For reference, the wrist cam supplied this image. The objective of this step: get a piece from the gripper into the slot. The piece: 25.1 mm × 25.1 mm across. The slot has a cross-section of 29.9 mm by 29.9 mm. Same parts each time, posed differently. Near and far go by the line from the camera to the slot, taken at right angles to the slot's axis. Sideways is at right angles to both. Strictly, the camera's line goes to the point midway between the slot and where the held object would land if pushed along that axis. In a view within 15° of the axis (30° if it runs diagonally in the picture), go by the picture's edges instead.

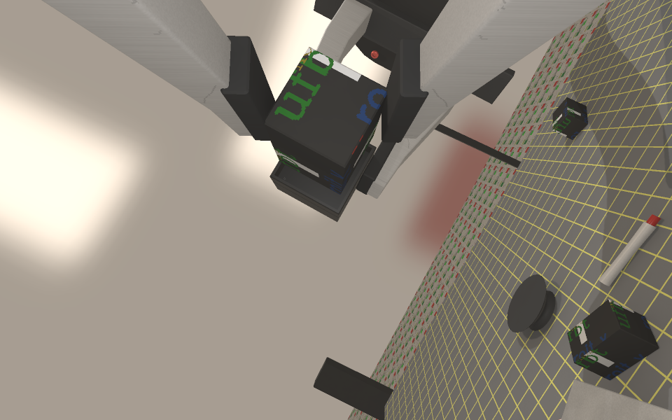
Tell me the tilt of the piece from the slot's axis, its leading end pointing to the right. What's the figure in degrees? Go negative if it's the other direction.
0

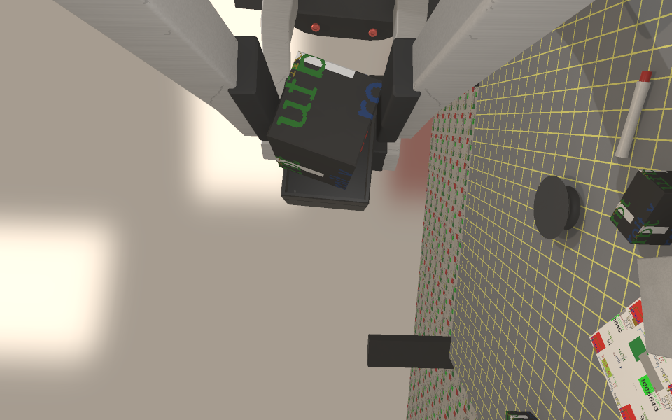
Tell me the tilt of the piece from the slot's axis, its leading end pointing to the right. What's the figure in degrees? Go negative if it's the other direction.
-2

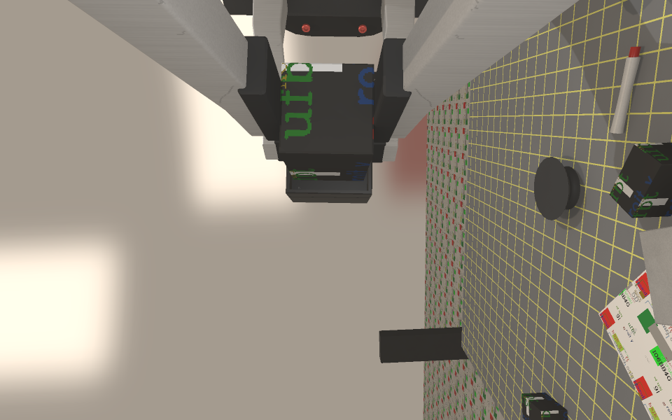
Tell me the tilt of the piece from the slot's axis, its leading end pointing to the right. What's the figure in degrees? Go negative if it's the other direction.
0

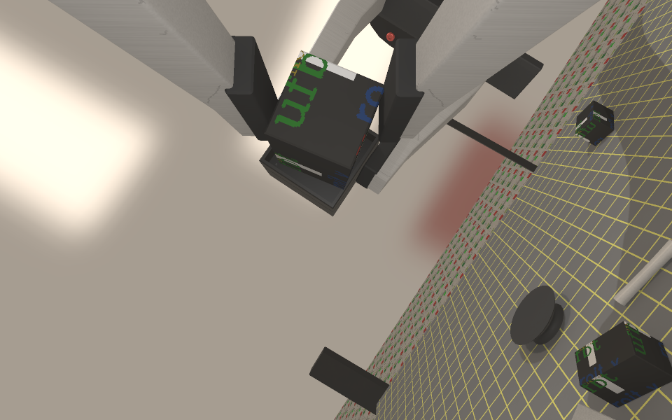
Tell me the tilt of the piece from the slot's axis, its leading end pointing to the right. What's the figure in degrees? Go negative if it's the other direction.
-1

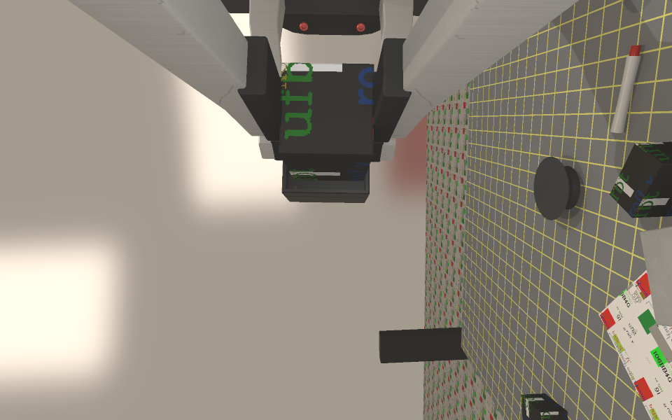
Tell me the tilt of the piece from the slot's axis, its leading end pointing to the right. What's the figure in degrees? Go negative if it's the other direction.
0

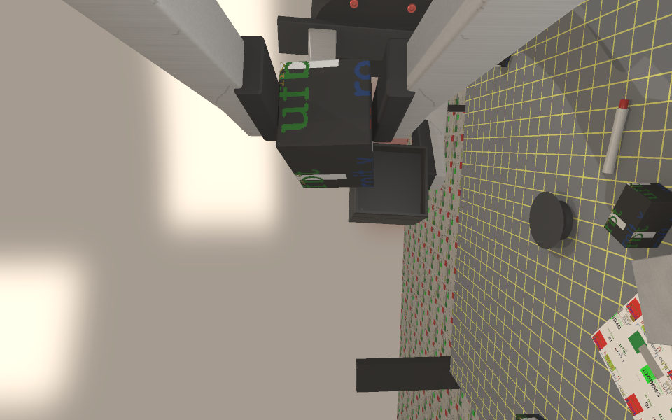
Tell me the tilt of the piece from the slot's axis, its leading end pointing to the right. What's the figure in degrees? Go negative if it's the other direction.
10

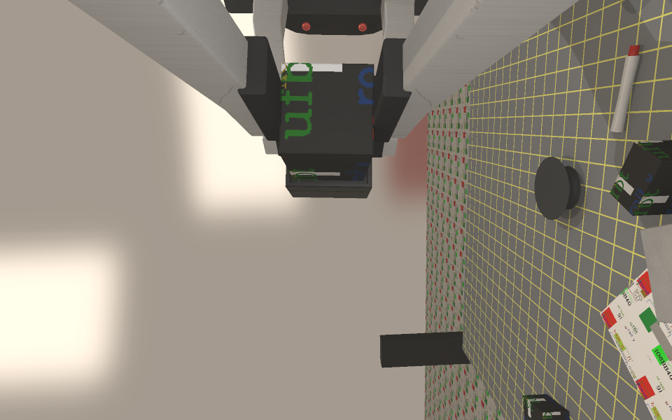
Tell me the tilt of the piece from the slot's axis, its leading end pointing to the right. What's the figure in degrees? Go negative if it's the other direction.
0

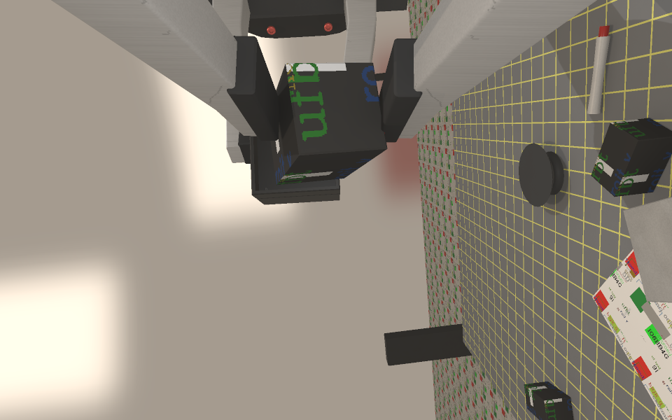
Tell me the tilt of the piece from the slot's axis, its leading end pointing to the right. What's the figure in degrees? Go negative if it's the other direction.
-16
